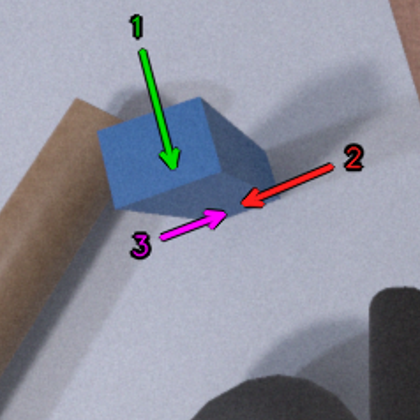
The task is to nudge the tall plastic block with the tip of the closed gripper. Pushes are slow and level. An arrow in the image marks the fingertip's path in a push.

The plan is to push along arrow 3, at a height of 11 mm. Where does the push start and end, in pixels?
From [162, 237] to [222, 214]

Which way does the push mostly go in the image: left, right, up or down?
right

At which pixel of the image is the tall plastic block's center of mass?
[210, 172]

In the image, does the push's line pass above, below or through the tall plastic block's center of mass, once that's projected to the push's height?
Below it

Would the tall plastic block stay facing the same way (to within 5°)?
No.
